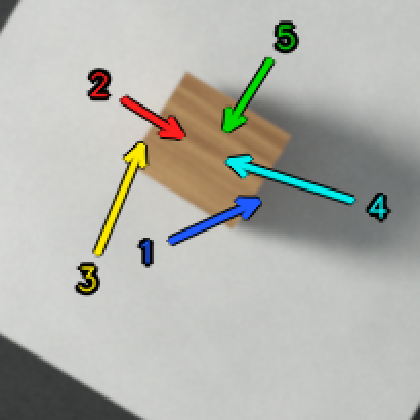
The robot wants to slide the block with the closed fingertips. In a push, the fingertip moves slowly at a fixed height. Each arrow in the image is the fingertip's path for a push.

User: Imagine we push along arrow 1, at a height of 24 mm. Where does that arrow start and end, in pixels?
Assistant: From (171, 240) to (256, 201)

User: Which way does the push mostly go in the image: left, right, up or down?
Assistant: right

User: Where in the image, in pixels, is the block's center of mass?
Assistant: (210, 152)

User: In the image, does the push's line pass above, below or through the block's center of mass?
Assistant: Below it

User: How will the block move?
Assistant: It slides, and turns counterclockwise by about 30° (seen from above).
